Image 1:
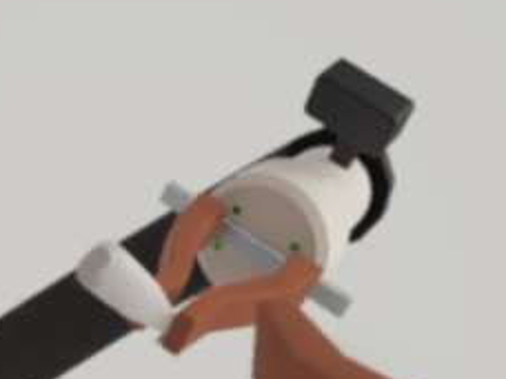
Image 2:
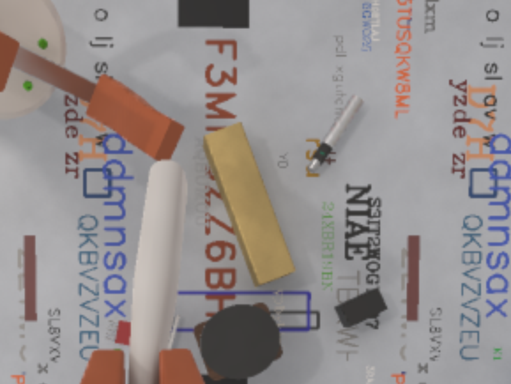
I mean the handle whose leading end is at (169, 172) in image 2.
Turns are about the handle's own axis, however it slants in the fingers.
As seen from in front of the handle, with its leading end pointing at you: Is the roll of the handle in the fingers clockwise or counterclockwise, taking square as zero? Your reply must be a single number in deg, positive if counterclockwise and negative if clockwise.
-13
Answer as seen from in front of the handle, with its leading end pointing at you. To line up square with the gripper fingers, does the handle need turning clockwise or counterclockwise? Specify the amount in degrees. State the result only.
13° counterclockwise
